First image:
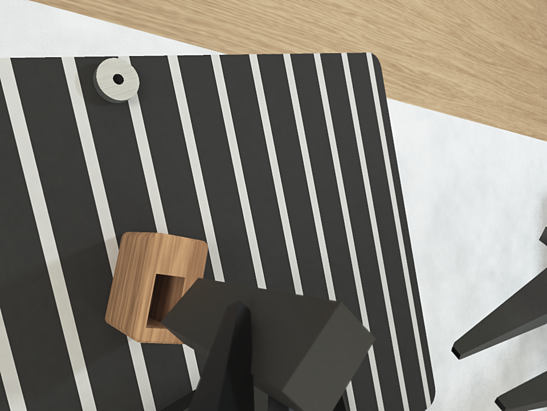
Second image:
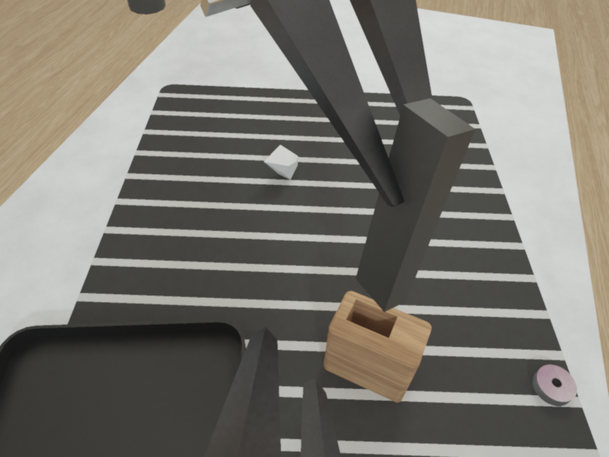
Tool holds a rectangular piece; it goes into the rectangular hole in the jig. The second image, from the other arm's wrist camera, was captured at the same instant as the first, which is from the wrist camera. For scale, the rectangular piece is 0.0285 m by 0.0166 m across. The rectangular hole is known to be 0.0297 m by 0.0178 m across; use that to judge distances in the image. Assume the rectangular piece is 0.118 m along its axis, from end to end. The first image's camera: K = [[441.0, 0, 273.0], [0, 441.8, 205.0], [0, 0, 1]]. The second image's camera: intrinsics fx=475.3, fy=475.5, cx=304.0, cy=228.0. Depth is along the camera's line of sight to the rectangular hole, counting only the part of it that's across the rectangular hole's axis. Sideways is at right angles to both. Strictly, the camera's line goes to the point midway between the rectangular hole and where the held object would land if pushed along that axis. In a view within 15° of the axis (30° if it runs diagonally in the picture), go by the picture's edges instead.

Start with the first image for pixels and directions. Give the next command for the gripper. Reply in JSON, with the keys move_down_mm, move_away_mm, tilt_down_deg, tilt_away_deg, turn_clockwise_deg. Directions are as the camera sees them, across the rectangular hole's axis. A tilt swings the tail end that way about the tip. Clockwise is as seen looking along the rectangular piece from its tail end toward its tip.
{"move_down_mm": 0.3, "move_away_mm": 0.1, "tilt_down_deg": 0, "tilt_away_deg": 7, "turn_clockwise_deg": -33}
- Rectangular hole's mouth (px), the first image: (166, 301)
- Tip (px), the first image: (191, 310)
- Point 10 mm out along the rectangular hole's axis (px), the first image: (173, 304)
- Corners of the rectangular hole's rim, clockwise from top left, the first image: (156, 273), (185, 277), (175, 329), (145, 327)
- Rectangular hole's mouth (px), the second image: (371, 318)
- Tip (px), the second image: (380, 290)
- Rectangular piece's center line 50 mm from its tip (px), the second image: (400, 230)
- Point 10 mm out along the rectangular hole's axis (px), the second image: (374, 310)
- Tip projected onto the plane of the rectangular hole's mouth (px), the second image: (372, 318)
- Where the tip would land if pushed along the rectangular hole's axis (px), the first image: (166, 301)
